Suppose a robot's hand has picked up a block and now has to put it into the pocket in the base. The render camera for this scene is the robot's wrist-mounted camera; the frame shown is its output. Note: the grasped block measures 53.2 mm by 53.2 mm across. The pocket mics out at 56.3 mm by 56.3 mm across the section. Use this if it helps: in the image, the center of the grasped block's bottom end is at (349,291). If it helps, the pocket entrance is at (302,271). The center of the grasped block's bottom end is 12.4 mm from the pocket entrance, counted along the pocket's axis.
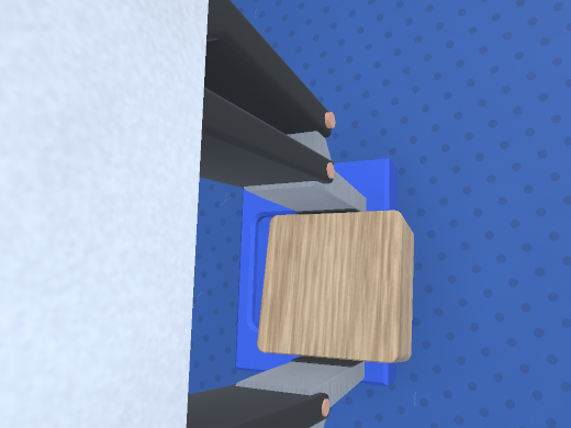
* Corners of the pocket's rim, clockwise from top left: (253,215), (359,210), (358,335), (249,328)
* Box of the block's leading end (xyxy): [286, 229, 414, 362]
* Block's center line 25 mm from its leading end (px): (329,282)
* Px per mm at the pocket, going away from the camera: 1.9
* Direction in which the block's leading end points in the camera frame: [0.34, 0.24, 0.91]
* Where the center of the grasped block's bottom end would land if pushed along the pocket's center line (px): (358,291)
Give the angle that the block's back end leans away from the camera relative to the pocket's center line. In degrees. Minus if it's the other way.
-1
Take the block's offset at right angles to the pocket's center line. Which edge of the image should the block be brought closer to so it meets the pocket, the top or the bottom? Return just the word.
top
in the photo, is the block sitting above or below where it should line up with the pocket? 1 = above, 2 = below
2
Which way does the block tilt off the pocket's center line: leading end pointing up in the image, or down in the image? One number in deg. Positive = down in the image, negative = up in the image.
8
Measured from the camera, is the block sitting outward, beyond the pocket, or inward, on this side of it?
Inward
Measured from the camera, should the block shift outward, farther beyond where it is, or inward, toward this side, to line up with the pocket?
Outward
